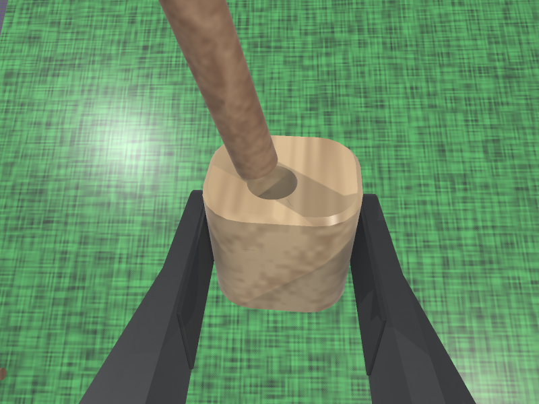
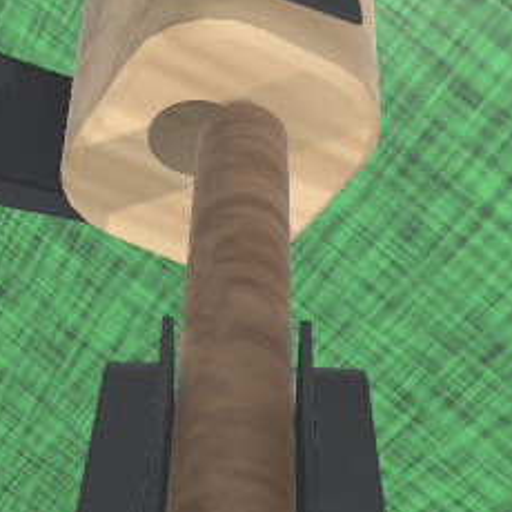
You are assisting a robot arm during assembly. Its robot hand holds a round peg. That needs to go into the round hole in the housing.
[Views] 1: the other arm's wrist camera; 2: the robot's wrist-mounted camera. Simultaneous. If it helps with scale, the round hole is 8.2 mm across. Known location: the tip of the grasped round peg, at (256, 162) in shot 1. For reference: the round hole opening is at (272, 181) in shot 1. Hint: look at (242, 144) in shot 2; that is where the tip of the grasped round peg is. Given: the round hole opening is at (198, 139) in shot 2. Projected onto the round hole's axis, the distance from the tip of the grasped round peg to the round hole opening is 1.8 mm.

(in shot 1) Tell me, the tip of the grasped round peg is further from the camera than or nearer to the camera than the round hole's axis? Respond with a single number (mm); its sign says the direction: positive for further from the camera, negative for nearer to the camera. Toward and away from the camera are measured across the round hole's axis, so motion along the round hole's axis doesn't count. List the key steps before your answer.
Shot 1: tip at (256, 162), round hole at (272, 181)
Shot 2: tip at (242, 144), round hole at (198, 139)
Let g be the gap along the axis, d the offset away from shot 1's camera, and s the offset to the right in shot 1
s ≈ -2.5 mm
In shot 1 it looks 3.2 mm out along the axis: 0.73 g + 0.68 d + 0.02 s = 3.2
In shot 2 it looks 3.5 mm across the axis (right is positive): 0.94 d - 0.35 s = 3.5
Solving: g = 1.9 mm, d = 2.8 mm
So: 2.8
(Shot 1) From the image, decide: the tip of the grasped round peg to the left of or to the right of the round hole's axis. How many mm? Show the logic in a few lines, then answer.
Tip at (256, 162), round hole at (272, 181)
Gap along the axis ≈ 1.8 mm
Pushed straight in, it lands at (256, 170)
Its miss has a component of 14.9 px to the left
Scale that way ≈ 6.08 px/mm
Offset = 14.9 / 6.08 = 2.5 mm
So: 2.5 mm left
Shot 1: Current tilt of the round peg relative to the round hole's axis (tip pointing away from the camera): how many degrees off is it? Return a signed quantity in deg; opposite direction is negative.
6
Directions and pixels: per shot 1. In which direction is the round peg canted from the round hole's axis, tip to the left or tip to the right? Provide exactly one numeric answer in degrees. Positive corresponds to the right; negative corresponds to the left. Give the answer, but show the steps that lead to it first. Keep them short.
Tip at (256, 162)
20 mm back along its center line: (215, 57)
If it were straight, that would be at (251, 44)
The difference has a component of 35.6 px to the left
At about 7.77 px/mm, that's 35.6 / 7.77 = 4.6 mm
Its tail end leans asin(4.6 / 20) = 13° that way, so its tip points to the right
So: 13
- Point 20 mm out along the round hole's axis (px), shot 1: (270, 67)
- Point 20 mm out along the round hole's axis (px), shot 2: (187, 332)
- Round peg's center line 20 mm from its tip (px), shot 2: (238, 288)
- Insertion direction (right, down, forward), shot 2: [0.04, -0.79, 0.61]
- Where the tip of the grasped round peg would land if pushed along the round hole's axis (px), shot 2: (243, 129)
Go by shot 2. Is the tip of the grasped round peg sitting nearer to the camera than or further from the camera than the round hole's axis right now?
Nearer
